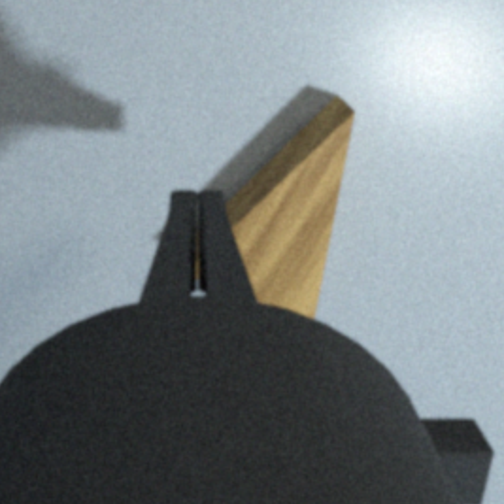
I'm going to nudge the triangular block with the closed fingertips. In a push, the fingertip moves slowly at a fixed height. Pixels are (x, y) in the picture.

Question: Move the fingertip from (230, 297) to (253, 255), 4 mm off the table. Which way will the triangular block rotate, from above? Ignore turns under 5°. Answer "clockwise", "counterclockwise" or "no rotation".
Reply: no rotation
